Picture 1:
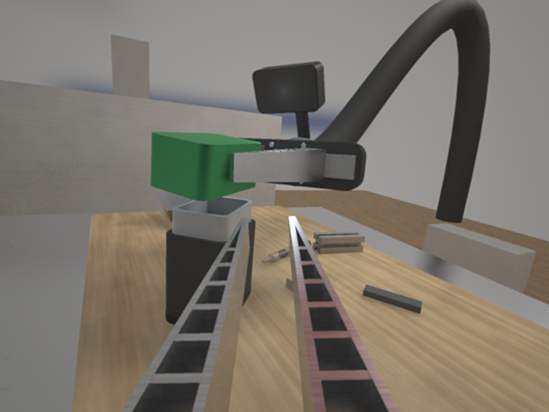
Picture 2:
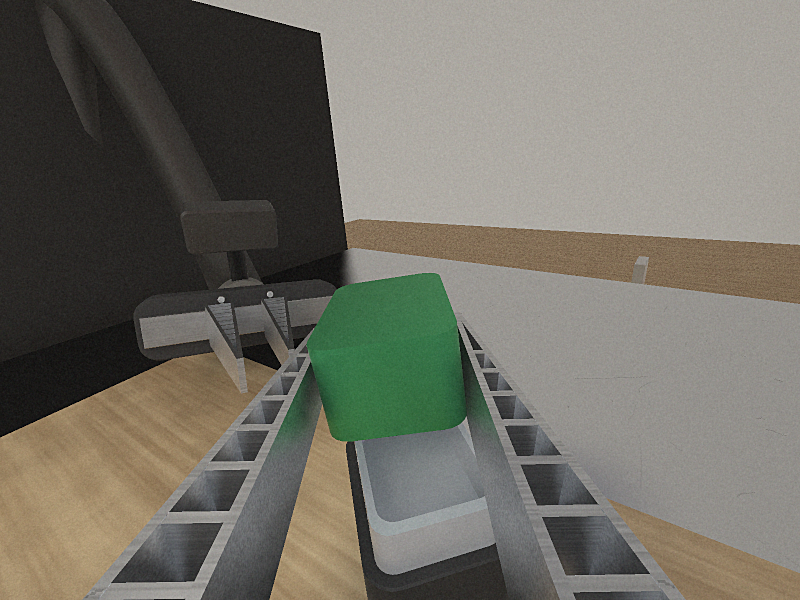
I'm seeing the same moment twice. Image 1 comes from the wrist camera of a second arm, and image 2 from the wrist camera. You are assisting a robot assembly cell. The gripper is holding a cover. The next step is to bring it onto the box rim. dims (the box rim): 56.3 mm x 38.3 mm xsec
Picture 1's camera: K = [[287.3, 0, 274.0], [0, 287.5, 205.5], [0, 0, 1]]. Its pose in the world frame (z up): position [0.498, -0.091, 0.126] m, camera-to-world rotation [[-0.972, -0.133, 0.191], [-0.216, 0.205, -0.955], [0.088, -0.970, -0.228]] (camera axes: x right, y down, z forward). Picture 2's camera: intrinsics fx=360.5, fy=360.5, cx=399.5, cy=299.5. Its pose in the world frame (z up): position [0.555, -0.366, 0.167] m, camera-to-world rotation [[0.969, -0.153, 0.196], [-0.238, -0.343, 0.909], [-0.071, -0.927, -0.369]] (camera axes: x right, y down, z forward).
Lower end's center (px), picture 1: (207, 185)
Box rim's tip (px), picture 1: (216, 204)
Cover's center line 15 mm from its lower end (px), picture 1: (209, 161)
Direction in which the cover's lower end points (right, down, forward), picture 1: [-0.15, 0.94, 0.30]
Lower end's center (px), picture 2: (398, 379)
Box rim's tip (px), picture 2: (414, 445)
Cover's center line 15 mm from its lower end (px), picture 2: (391, 342)
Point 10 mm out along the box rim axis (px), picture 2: (413, 421)
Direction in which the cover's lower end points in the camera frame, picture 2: [0.16, 0.93, 0.33]
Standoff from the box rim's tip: 15.7 mm
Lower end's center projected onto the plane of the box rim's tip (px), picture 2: (401, 414)
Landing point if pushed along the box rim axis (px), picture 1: (206, 209)
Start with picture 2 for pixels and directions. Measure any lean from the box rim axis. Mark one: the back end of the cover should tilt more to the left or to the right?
right
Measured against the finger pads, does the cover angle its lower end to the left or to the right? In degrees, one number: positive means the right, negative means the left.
8
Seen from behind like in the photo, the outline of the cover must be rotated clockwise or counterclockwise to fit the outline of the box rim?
counterclockwise
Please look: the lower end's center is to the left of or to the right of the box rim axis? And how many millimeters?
3.8 mm left
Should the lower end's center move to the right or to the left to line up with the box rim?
Right
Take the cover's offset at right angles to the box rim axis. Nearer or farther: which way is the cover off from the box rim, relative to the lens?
Farther
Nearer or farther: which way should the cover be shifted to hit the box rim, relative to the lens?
Nearer
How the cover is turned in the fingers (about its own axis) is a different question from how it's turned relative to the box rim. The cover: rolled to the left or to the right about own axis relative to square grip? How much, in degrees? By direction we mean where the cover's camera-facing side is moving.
0°
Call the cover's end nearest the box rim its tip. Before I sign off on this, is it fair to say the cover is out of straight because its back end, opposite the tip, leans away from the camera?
Yes
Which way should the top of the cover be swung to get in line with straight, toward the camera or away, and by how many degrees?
Toward the camera, 2°
